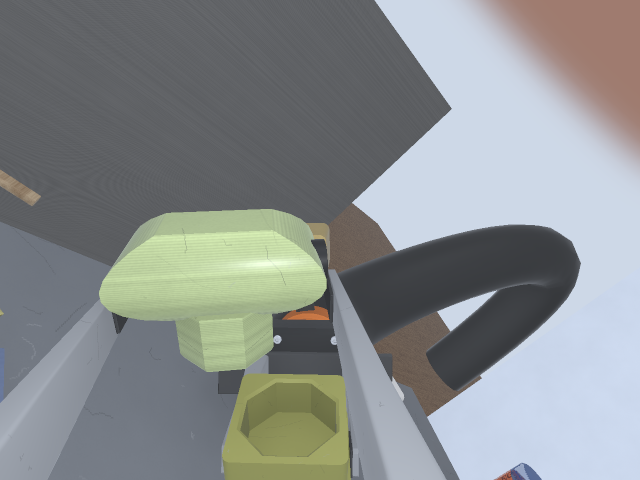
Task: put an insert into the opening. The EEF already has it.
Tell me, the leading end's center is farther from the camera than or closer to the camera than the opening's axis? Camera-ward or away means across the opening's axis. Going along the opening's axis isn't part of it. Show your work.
Leading end at (229, 342), opening at (289, 413)
Gap along the axis ≈ 24.2 mm
Pushed straight in, it lands at (234, 399)
Its miss has a component of 20.7 px farther from the camera
Scale that way ≈ 2.23 px/mm
Offset = 20.7 / 2.23 = 9.3 mm
Final answer: Farther

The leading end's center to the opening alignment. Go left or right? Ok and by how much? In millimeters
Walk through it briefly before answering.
Leading end at (229, 342), opening at (289, 413)
Gap along the axis ≈ 24.2 mm
Pushed straight in, it lands at (234, 399)
Its miss has a component of 54.2 px left
Scale that way ≈ 3.0 px/mm
Offset = 54.2 / 3.0 = 18.1 mm
Final answer: 18.1 mm right

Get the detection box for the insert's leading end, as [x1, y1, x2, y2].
[184, 317, 271, 371]

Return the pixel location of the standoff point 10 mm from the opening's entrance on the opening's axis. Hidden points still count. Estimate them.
(289, 390)

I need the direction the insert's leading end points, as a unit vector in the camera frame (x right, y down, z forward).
[-0.01, 0.91, 0.41]

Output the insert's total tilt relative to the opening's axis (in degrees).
0
